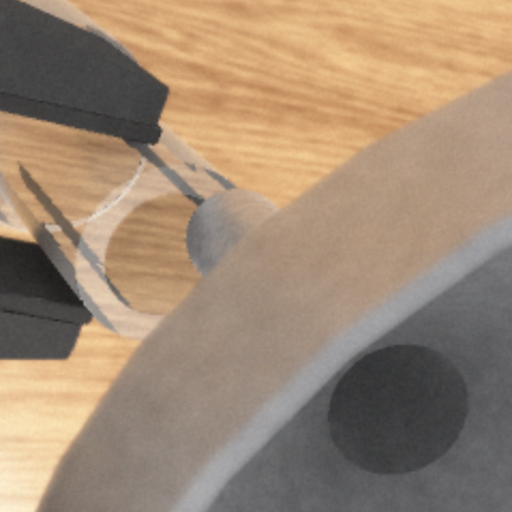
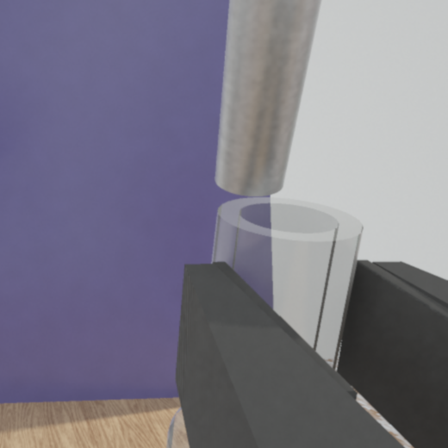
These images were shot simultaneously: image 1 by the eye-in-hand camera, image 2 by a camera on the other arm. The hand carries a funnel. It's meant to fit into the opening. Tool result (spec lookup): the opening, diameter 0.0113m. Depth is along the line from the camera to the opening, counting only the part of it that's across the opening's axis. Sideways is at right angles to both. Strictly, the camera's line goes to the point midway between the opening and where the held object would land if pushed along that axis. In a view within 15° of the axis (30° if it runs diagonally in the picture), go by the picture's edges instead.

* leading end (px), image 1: [233, 235]
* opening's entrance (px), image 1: [167, 255]
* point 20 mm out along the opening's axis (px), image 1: [264, 359]
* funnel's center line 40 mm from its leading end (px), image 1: [409, 422]
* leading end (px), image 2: [248, 181]
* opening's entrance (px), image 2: [287, 217]
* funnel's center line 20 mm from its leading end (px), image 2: [272, 17]
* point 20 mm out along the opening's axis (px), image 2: [313, 48]
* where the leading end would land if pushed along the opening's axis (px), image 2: [245, 209]
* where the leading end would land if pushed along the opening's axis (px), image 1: [216, 219]
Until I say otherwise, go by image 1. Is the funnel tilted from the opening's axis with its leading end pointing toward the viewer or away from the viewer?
away
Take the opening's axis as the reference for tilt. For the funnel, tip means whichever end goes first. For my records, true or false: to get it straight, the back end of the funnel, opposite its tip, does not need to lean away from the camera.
False
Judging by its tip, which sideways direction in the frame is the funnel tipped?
Right
